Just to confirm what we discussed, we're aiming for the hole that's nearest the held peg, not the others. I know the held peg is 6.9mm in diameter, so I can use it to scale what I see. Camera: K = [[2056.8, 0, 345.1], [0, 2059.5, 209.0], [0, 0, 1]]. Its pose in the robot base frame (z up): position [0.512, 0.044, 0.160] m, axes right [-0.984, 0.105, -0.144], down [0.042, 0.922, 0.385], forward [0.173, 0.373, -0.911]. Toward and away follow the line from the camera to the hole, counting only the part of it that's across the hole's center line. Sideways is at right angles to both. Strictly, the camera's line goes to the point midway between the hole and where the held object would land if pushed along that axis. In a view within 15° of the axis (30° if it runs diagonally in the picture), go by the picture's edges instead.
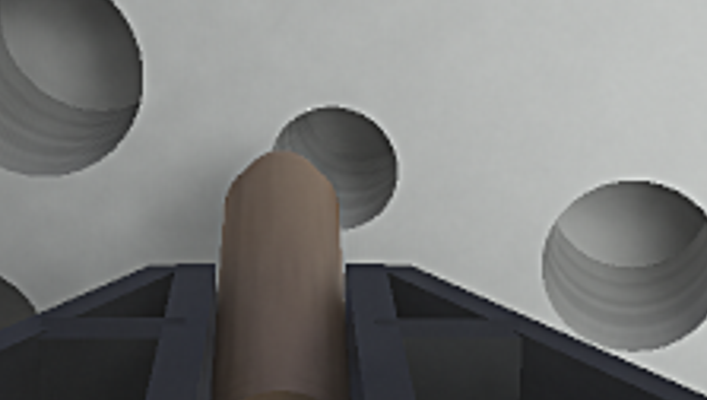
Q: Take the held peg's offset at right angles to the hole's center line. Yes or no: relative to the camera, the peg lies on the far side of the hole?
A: No
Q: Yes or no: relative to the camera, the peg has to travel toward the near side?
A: No
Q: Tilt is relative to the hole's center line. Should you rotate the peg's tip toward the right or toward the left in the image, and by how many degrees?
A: Toward the right, 9°
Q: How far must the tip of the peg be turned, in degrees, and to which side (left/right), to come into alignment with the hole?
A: 9 degrees, right
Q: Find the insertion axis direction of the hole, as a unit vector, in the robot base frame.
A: [0.03, 0.08, -1.00]
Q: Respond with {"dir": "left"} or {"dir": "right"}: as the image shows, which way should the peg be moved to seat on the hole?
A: {"dir": "right"}
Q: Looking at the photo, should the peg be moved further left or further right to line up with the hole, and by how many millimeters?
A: Further right, 3 mm
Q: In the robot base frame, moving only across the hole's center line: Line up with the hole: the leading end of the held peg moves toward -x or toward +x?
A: -x
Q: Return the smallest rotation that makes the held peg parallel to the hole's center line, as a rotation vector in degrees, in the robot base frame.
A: [5, 8, 1]
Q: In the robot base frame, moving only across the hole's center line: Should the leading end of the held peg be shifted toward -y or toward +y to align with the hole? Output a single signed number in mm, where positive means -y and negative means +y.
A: -2
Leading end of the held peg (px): (281, 186)
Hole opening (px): (333, 169)
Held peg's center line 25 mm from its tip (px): (280, 370)
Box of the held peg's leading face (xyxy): [243, 150, 319, 221]
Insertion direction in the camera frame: [0.12, -0.31, 0.94]
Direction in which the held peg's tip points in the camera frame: [-0.03, -0.38, 0.92]
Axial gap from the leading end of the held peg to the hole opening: 9 mm
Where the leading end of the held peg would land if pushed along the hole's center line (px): (303, 142)
